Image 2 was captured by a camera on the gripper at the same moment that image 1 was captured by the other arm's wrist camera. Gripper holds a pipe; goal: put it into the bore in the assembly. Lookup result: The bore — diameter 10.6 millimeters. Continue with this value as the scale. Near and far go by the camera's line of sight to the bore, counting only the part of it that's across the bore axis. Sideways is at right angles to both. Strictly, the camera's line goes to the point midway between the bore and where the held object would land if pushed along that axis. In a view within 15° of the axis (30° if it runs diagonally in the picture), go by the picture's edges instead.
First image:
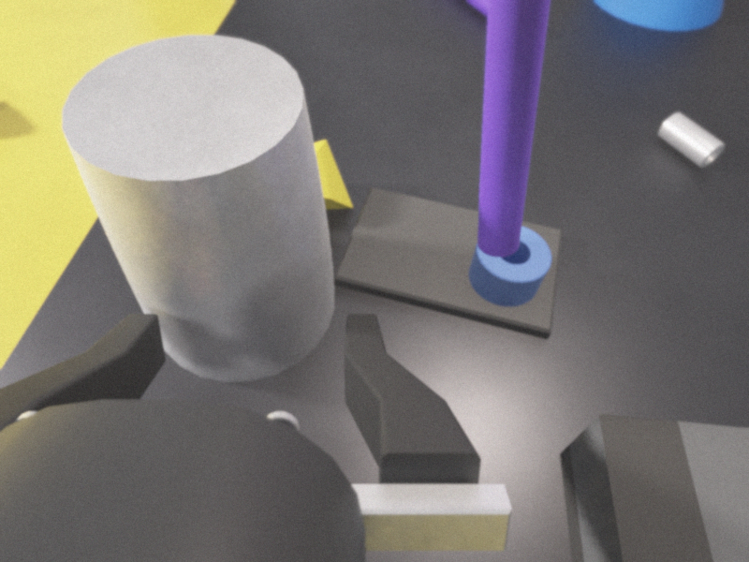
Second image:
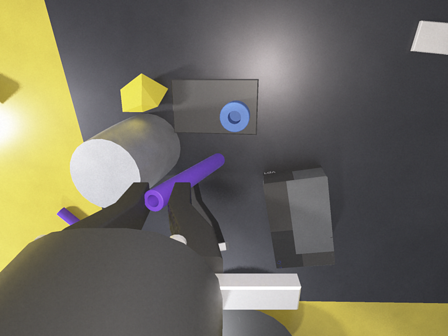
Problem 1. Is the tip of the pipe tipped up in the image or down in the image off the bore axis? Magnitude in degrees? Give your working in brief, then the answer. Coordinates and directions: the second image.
Tip at (218, 159)
50 mm back along its center line: (189, 178)
If it were straight, that would be at (204, 186)
The difference has a component of 7.2 px up in the image
At about 1.65 px/mm, that's 7.2 / 1.65 = 4.4 mm
Its back end leans asin(4.4 / 50) = 5° that way, so its tip points down in the image
Answer: down, 5°
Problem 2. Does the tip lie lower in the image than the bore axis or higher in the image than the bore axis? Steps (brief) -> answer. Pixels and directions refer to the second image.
Tip at (218, 159), bore at (234, 117)
Gap along the axis ≈ 30.9 mm
Pushed straight in, it lands at (224, 148)
Its miss has a component of 31.5 px down in the image
Scale that way ≈ 1.21 px/mm
Offset = 31.5 / 1.21 = 26.0 mm
Answer: lower
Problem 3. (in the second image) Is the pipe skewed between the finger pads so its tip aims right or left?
right
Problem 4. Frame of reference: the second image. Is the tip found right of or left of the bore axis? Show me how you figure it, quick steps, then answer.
Tip at (218, 159), bore at (234, 117)
Gap along the axis ≈ 30.9 mm
Pushed straight in, it lands at (224, 148)
Its miss has a component of 10.2 px left
Scale that way ≈ 1.23 px/mm
Offset = 10.2 / 1.23 = 8.3 mm
Answer: left
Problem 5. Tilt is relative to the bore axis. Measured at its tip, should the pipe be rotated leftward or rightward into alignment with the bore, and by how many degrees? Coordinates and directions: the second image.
Leftward, 10°
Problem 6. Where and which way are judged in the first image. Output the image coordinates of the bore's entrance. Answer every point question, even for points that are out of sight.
(514, 251)
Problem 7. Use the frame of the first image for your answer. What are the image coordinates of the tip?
(498, 242)
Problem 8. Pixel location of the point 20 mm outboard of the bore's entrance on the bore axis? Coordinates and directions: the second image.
(231, 121)
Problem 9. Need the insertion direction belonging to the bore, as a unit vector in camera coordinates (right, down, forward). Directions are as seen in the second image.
[0.14, -0.33, 0.93]
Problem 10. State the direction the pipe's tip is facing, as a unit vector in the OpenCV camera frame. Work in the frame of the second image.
[0.31, -0.23, 0.92]
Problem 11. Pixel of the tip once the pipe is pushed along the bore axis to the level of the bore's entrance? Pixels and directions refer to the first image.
(474, 310)
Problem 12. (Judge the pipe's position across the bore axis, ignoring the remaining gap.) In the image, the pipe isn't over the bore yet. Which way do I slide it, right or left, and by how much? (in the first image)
Right, 4.8 mm
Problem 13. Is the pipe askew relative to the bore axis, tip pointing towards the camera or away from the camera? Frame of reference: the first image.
towards
